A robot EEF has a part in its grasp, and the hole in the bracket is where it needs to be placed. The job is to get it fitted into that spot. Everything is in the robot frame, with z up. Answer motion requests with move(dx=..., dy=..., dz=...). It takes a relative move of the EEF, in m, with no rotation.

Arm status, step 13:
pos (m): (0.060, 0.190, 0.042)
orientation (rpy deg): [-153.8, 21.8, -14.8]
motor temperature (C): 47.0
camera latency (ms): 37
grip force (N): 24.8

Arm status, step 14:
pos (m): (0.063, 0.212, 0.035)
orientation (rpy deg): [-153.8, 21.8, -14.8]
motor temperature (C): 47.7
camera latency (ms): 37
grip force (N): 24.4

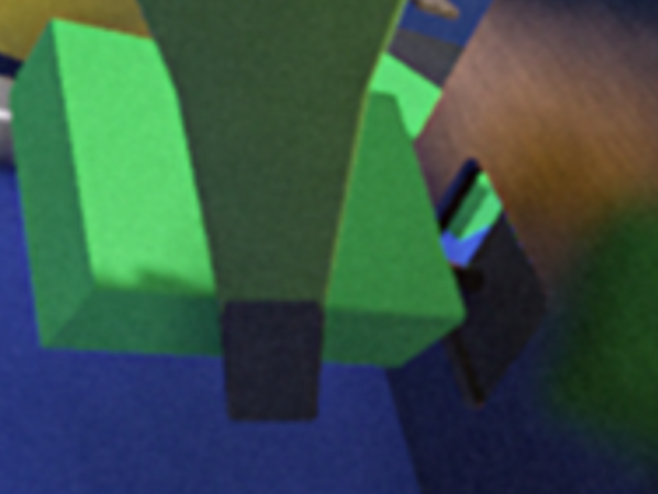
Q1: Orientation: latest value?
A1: [-153.8, 21.8, -14.8]

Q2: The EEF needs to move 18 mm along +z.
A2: move(dx=0.000, dy=0.000, dz=0.018)
